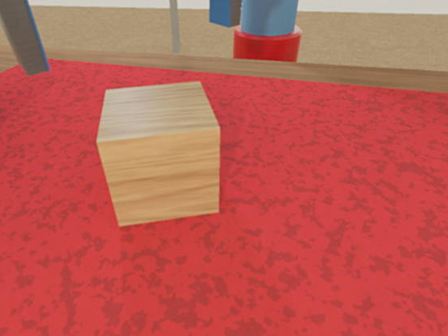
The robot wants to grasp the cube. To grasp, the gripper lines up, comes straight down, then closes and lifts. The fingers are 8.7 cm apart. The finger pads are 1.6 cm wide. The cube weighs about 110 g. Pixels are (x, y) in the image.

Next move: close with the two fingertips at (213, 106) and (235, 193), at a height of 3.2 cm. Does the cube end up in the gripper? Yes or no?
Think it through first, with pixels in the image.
Way in: clear.
The fingers overlap it by 2.4 cm from their tips.
They only catch its edge, so the first finger pushes it aside.
Answer: No
